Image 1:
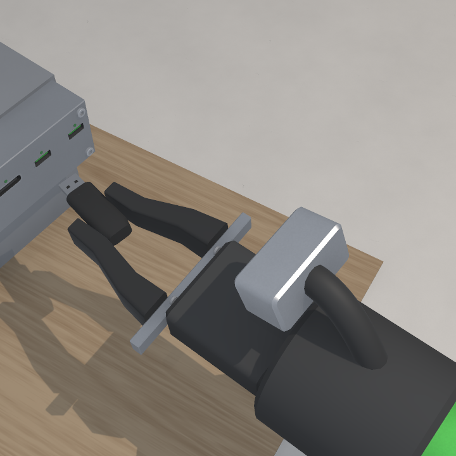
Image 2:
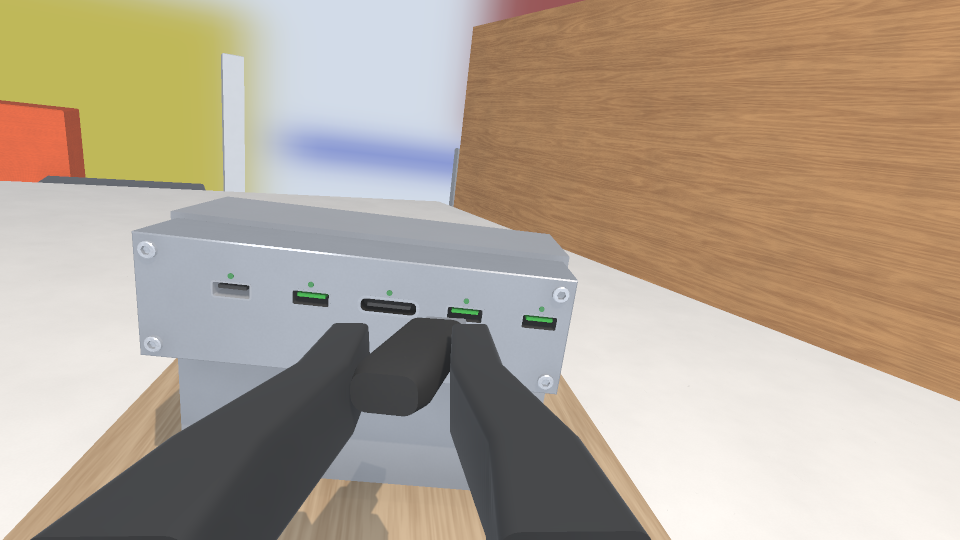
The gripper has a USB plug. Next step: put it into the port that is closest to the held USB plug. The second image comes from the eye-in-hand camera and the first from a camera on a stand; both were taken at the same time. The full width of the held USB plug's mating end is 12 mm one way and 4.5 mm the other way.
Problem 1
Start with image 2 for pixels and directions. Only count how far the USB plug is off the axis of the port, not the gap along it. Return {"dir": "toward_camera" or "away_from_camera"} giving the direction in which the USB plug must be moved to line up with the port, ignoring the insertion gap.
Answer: {"dir": "away_from_camera"}
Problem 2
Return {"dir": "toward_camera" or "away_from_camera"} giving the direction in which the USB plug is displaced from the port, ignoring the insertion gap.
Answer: {"dir": "toward_camera"}
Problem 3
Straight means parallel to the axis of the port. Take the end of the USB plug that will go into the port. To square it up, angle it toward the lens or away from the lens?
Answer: Toward the lens
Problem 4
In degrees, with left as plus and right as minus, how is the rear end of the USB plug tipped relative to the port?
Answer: +12°
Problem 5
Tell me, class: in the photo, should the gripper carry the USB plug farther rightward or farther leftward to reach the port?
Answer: It should carry it farther rightward.
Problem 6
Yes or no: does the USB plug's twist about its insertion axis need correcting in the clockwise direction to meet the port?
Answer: Yes
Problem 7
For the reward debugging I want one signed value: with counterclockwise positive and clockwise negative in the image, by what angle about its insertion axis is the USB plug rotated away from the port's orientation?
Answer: 6°
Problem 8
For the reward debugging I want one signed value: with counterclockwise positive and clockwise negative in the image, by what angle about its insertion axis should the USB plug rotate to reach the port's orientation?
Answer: -6°
